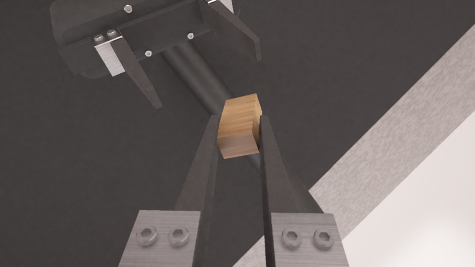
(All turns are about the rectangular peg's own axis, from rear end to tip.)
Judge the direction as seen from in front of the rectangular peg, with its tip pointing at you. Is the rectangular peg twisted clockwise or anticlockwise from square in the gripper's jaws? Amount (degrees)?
Clockwise, 18°
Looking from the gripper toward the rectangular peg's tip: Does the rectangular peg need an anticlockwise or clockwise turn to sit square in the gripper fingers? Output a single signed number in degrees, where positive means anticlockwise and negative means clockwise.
-18
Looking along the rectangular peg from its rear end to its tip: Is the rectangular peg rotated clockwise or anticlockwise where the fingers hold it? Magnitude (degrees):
Anticlockwise, 18°
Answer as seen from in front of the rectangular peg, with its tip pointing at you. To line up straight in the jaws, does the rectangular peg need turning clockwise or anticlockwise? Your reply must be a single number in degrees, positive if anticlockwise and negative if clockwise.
18
